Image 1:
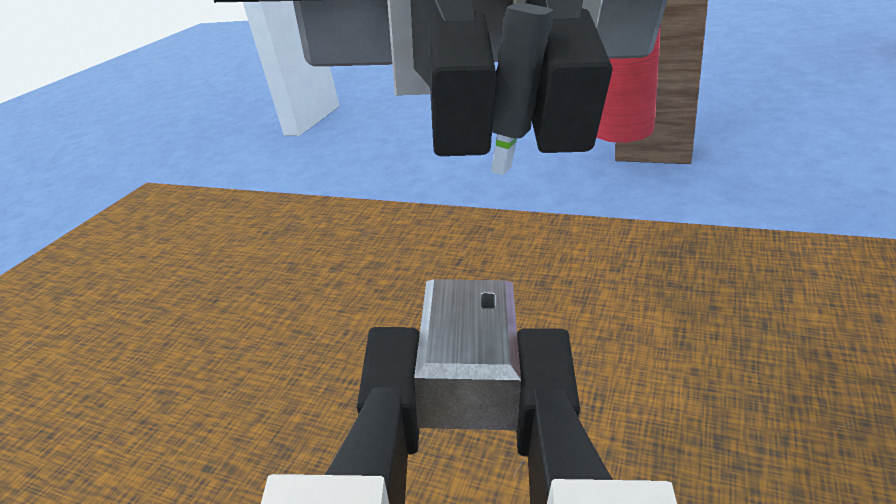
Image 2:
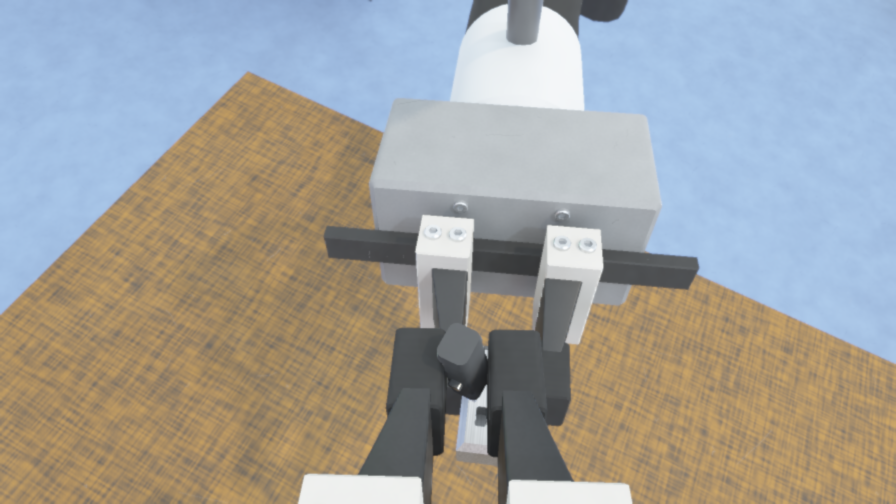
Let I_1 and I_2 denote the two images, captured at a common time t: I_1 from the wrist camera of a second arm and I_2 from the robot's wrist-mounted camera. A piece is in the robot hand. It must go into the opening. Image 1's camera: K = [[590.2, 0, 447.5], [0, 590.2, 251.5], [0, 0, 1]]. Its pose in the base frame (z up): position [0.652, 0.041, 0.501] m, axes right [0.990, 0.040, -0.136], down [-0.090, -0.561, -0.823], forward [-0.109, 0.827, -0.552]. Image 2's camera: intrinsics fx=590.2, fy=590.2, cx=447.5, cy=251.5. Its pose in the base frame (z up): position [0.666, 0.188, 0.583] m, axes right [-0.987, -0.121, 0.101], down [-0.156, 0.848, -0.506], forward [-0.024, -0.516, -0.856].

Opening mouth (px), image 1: (488, 300)
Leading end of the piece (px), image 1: (501, 169)
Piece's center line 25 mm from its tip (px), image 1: (525, 34)
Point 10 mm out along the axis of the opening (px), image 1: (489, 262)
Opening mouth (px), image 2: (481, 416)
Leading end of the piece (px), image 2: (475, 390)
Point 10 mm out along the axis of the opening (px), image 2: (482, 406)
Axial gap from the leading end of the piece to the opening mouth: 30.1 mm
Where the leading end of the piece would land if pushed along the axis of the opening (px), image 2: (473, 423)
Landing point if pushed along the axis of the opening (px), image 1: (496, 294)
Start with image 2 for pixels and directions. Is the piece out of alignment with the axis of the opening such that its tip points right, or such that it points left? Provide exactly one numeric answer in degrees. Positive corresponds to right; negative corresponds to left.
7
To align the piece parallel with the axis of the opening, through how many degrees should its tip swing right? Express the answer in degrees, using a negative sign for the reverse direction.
-7
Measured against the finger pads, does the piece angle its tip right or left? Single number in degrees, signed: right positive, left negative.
7
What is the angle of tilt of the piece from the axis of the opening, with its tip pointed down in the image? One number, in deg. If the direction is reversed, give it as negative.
1
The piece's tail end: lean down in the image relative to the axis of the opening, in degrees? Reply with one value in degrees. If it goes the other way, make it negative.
-1
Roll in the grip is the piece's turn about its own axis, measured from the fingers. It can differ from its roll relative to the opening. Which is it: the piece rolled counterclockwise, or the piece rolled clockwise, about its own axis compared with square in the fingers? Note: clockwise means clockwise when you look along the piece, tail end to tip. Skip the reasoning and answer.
Clockwise
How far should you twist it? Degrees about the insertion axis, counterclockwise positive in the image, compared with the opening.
+22
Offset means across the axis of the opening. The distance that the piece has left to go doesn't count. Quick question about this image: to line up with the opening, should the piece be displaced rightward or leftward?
It should be displaced rightward.
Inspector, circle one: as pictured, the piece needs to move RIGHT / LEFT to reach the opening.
Right
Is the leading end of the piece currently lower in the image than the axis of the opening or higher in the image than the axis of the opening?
Lower
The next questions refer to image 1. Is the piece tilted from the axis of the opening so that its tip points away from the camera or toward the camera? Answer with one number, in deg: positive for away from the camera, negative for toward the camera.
-1
